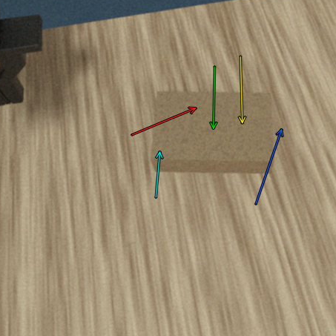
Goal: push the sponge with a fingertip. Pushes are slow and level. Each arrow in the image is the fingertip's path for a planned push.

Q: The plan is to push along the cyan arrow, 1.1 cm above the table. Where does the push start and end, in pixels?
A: From (155, 197) to (159, 151)

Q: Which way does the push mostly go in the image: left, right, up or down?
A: up

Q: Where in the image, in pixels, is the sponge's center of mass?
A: (213, 132)

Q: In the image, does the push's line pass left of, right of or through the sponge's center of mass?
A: Left of it

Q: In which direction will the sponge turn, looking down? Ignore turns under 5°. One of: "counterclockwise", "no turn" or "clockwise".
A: clockwise
